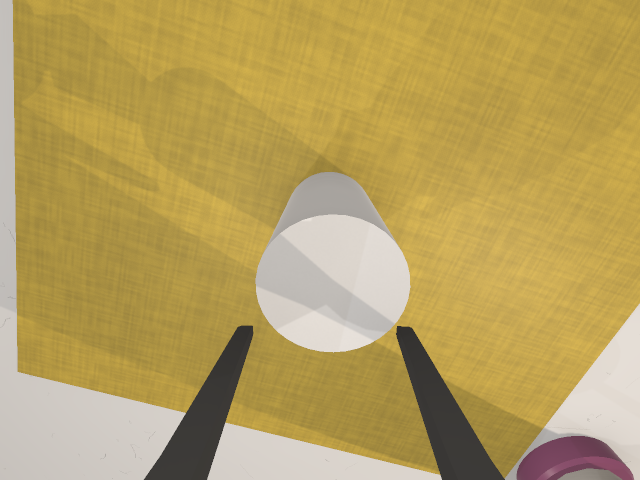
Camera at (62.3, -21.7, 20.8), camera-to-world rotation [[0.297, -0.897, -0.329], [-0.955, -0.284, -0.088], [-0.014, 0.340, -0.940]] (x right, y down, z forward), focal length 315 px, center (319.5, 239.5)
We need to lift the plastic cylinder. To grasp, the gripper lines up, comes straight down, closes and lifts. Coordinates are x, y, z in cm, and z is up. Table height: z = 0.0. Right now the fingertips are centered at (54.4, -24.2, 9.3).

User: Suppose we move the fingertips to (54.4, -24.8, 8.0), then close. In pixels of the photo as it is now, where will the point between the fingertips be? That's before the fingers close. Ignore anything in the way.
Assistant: (336, 316)

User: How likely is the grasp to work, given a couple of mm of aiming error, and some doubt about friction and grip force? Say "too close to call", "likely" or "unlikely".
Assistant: unlikely

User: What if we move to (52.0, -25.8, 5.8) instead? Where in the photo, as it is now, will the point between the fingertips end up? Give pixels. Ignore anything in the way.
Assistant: (338, 334)

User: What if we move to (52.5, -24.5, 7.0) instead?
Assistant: (320, 334)

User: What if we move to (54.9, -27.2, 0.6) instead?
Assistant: (368, 258)

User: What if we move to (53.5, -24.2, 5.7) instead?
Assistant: (319, 303)
